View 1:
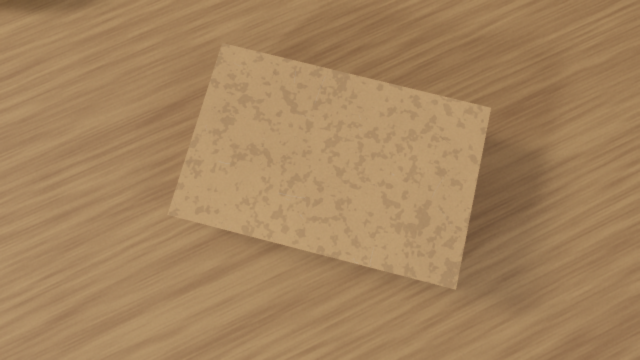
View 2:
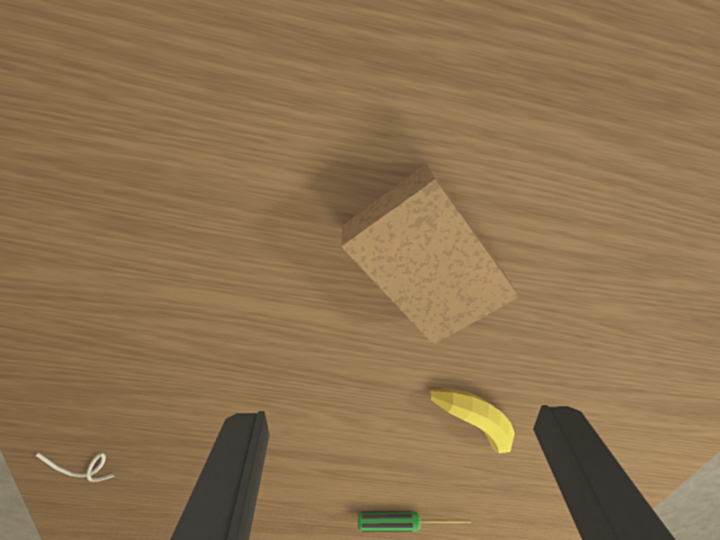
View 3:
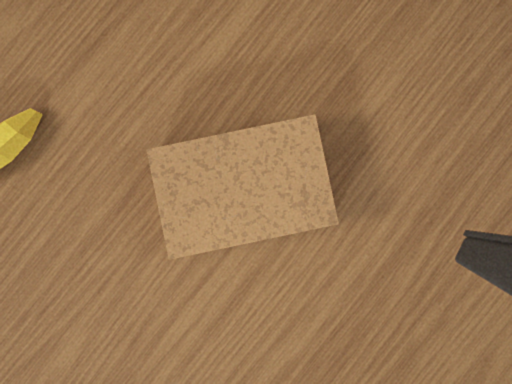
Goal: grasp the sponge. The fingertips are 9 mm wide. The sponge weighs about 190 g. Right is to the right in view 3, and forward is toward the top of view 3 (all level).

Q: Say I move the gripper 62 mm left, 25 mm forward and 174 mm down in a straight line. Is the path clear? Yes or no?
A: No
